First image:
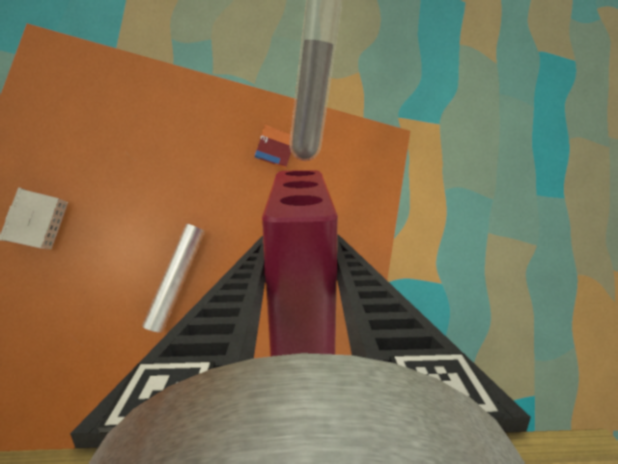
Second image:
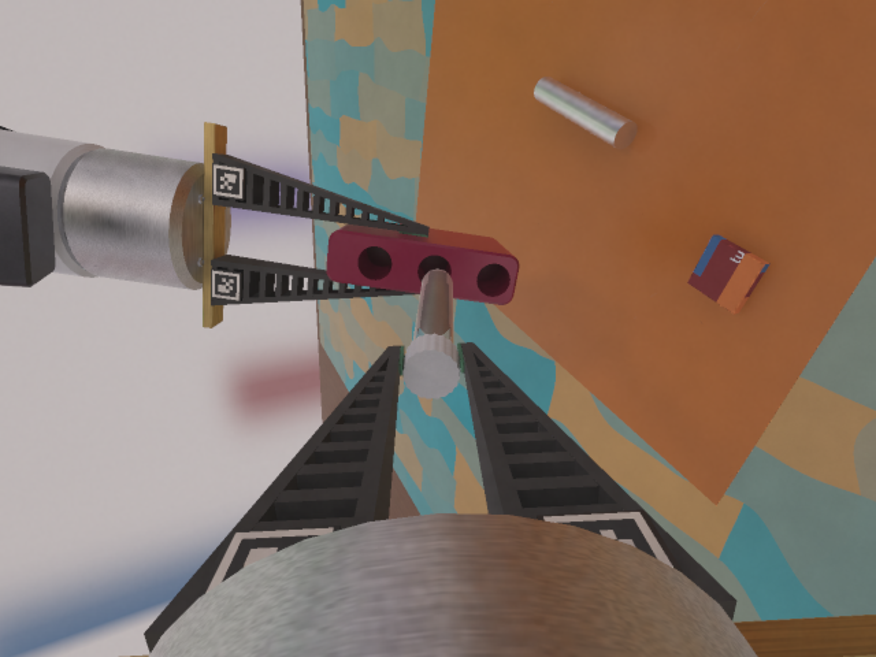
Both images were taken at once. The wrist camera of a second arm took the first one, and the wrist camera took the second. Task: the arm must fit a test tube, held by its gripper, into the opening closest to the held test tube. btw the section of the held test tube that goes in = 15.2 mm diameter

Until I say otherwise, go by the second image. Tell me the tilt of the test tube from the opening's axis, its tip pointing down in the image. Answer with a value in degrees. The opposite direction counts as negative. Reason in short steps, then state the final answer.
Tip at (437, 279)
50 mm back along its center line: (434, 321)
If it were straight, that would be at (440, 304)
The difference has a component of 17.3 px down in the image
At about 2.39 px/mm, that's 17.3 / 2.39 = 7.2 mm
Its tail end leans asin(7.2 / 50) = 8° that way, so its tip points up in the image
Final answer: -8

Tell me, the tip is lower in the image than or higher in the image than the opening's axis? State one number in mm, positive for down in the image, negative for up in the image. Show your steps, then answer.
Tip at (437, 279), opening at (434, 271)
Gap along the axis ≈ 11.6 mm
Pushed straight in, it lands at (437, 275)
Its miss has a component of 3.4 px down in the image
Scale that way ≈ 1.89 px/mm
Offset = 3.4 / 1.89 = 1.8 mm
Final answer: +1.8
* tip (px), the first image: (303, 160)
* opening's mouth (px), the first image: (300, 184)
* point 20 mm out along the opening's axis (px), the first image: (299, 142)
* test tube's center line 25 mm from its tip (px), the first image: (310, 106)
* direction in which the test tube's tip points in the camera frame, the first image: [-0.14, 0.93, 0.35]
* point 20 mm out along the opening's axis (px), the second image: (435, 279)
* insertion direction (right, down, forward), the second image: [-0.02, -0.29, 0.96]
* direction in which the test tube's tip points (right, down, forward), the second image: [0.02, -0.43, 0.90]
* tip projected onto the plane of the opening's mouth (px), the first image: (303, 183)
